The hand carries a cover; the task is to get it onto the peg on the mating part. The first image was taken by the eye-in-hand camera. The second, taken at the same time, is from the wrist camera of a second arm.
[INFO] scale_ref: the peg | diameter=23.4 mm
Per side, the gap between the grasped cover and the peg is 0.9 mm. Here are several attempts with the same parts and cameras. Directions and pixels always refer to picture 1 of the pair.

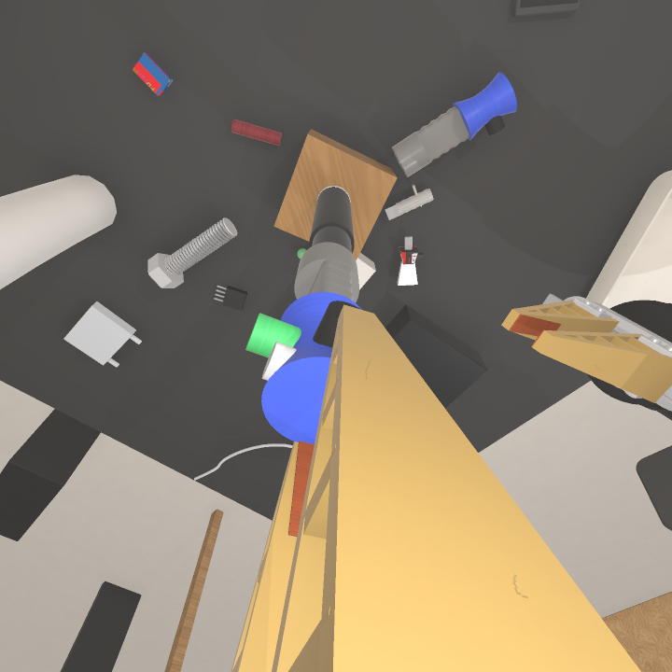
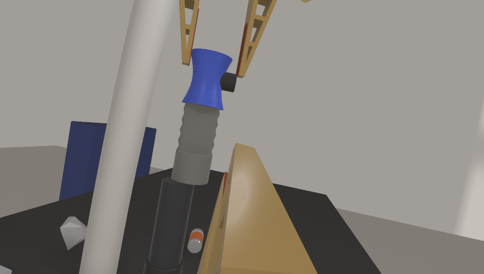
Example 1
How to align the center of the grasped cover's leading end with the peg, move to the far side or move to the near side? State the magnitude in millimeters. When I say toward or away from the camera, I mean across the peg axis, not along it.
8.7 mm to the far side
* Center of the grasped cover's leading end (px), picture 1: [328, 270]
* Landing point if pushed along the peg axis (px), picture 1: [328, 269]
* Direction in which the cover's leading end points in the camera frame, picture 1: [0.01, -0.52, 0.85]

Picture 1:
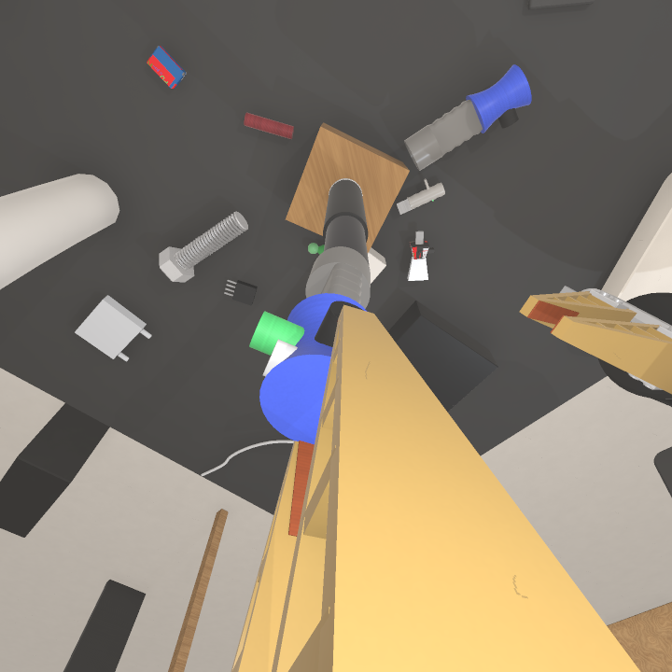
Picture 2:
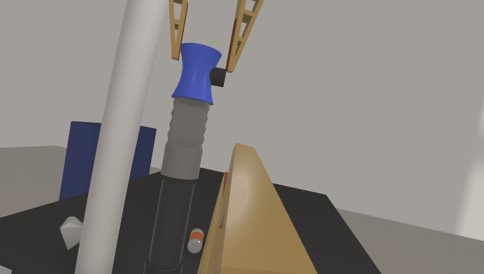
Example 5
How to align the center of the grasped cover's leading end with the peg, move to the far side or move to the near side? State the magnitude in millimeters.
0.6 mm to the far side
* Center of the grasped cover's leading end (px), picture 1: [341, 274]
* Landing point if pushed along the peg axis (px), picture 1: [341, 272]
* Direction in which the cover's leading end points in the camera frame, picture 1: [0.08, -0.50, 0.86]

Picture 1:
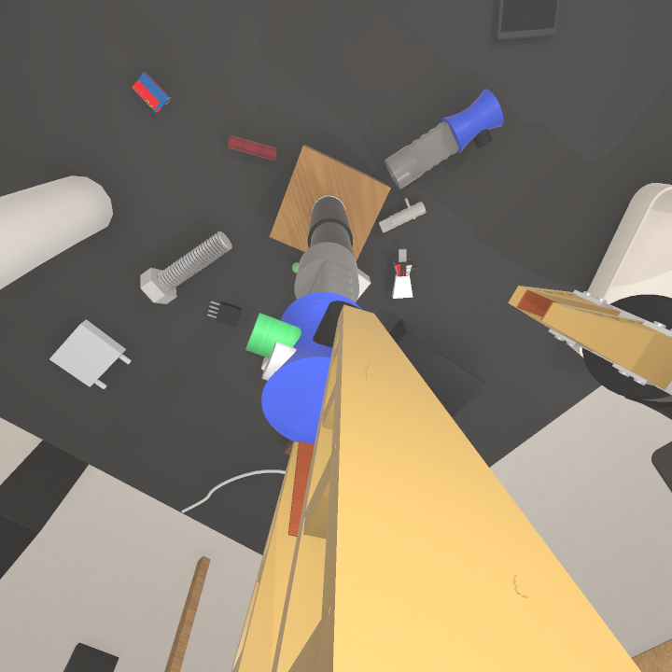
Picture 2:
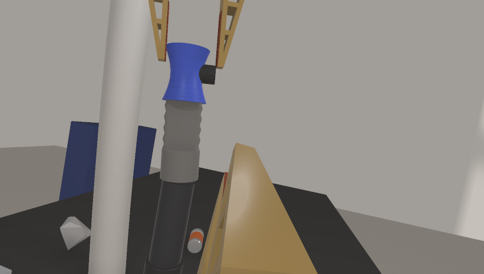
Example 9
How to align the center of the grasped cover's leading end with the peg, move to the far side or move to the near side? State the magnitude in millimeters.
0.8 mm to the far side
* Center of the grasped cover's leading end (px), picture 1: [328, 270]
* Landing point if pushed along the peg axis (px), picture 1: [328, 269]
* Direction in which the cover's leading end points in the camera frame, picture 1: [0.01, -0.52, 0.85]

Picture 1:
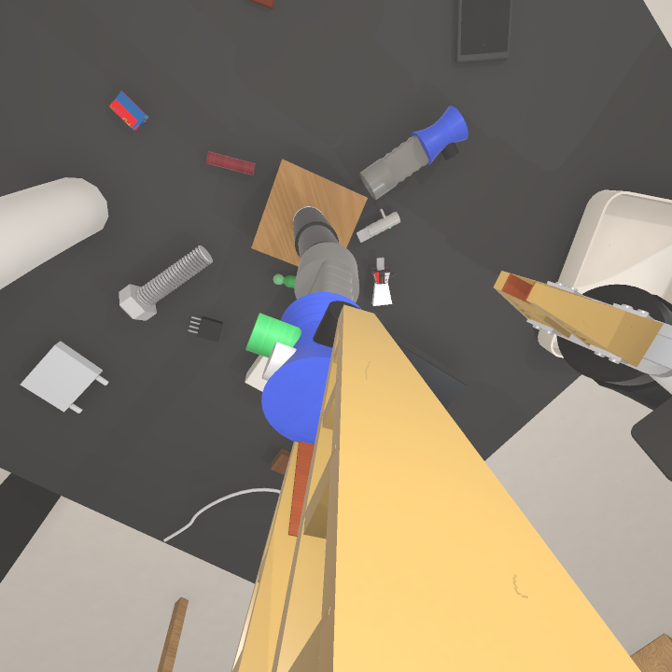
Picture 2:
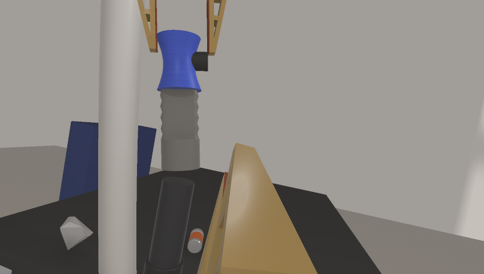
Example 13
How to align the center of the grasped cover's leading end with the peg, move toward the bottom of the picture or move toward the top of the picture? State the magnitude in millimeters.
0.2 mm up
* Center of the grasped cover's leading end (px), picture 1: [328, 270]
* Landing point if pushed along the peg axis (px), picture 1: [326, 265]
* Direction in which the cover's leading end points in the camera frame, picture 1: [0.01, -0.52, 0.85]

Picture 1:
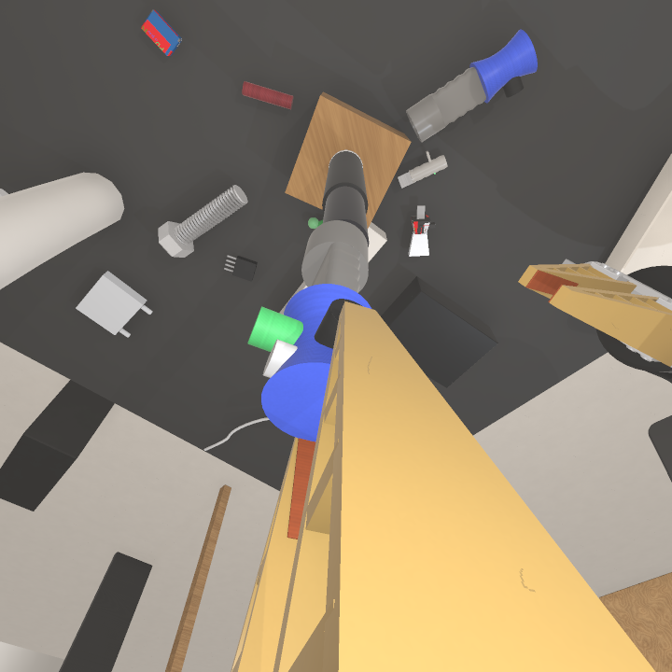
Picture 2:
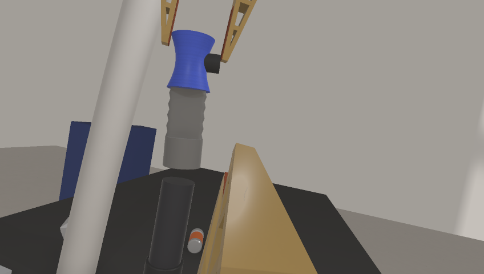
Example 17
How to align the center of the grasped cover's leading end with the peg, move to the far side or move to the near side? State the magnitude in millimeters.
1.3 mm to the far side
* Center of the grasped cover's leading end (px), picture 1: [337, 249]
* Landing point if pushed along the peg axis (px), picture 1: [338, 240]
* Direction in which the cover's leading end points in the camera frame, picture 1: [0.06, -0.62, 0.78]
